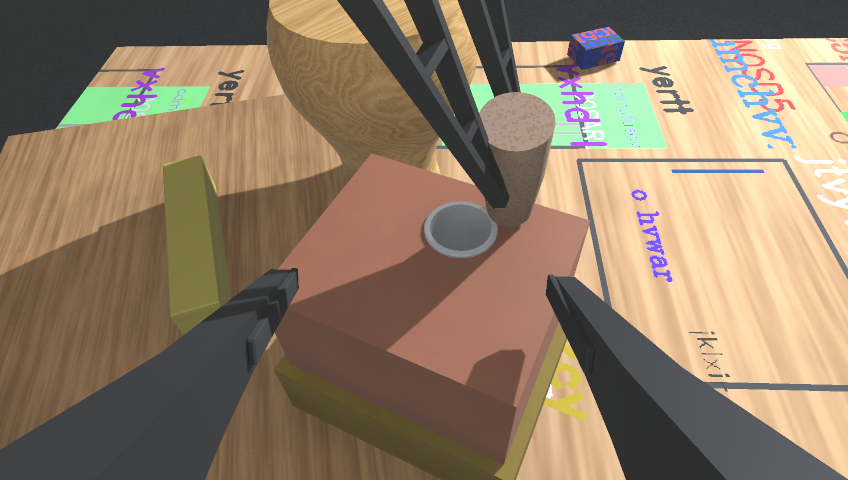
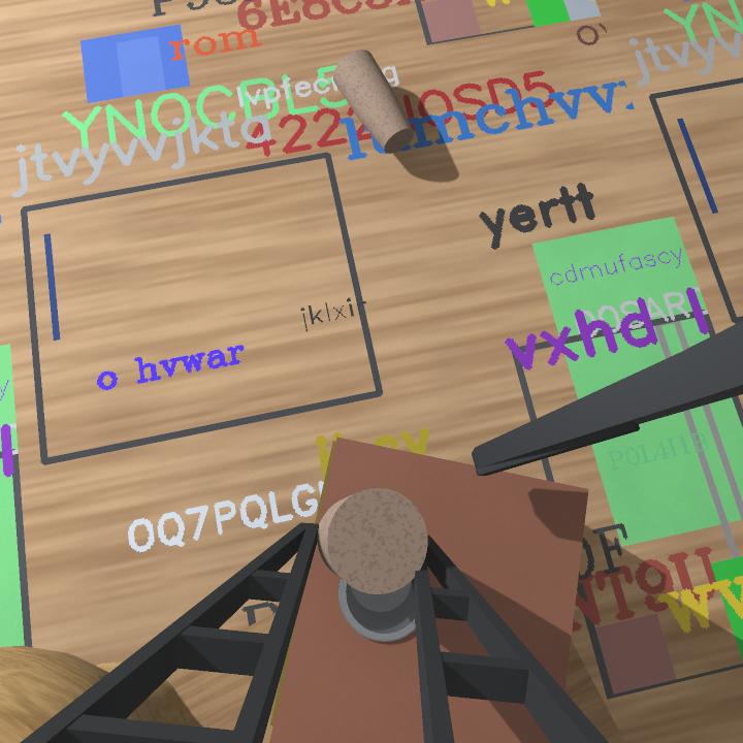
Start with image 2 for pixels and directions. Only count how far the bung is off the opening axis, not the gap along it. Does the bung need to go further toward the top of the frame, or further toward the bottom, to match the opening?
Further toward the bottom

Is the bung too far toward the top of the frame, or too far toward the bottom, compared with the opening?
Too far toward the top

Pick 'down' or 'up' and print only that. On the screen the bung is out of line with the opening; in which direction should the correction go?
down

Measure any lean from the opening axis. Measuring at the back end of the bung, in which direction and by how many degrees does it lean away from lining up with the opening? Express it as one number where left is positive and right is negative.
-11°

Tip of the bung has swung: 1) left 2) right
1

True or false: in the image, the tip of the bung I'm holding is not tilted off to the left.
False

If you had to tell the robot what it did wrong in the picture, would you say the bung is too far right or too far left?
I'd say it's too far left.
